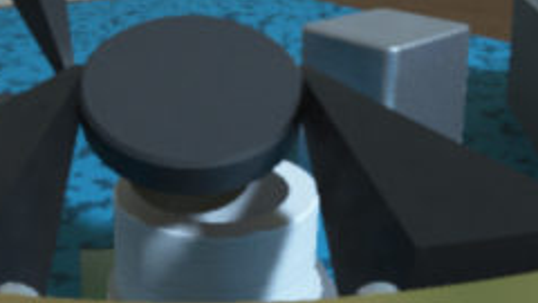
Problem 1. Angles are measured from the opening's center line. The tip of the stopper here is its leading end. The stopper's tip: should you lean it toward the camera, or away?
toward

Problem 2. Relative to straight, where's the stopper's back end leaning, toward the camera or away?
It's leaning toward the camera.

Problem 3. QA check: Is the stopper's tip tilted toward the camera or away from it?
The tip is tilted 25° away from the camera.

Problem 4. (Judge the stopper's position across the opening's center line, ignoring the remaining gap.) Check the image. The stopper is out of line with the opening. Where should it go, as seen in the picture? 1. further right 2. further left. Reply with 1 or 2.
1

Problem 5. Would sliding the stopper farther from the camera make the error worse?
No

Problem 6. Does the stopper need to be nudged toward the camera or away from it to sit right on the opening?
Away from it
